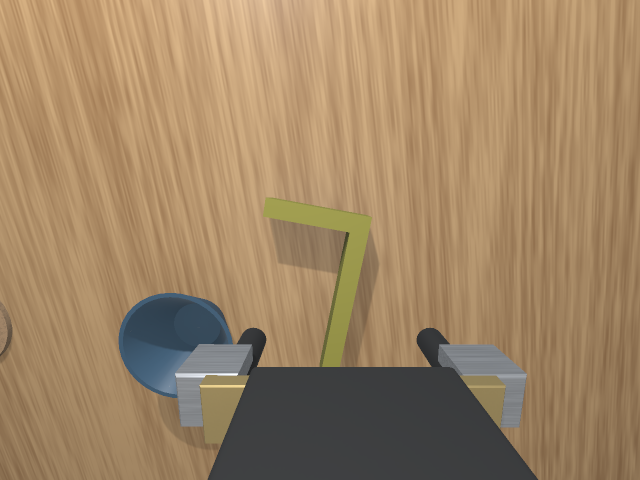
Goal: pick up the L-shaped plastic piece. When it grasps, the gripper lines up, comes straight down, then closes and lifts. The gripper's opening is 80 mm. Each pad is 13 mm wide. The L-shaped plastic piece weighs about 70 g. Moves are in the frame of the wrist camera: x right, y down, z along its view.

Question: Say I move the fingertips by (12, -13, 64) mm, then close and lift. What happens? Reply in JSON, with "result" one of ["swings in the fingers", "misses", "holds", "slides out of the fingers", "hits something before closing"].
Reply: {"result": "misses"}

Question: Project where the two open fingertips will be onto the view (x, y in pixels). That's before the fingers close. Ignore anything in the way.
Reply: (299, 290) and (401, 290)
